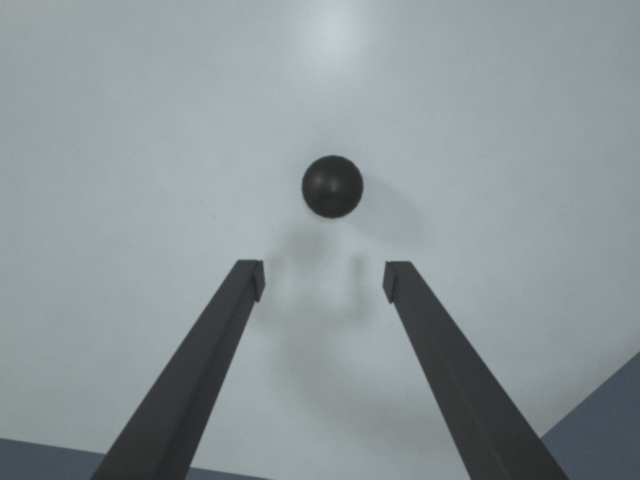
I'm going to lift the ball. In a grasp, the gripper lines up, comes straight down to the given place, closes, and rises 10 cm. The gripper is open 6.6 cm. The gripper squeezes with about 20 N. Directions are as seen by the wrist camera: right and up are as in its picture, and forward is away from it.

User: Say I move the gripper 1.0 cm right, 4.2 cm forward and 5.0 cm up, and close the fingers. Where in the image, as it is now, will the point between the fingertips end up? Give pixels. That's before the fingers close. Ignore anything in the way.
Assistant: [336, 196]

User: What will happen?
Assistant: It slips out as the fingers close.

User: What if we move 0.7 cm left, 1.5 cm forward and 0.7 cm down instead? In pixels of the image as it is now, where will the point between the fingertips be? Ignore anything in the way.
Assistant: [313, 280]

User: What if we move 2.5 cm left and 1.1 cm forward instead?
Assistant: [281, 270]

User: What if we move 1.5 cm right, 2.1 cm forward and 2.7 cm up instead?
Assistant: [346, 226]

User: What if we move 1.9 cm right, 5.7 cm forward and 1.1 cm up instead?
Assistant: [346, 249]
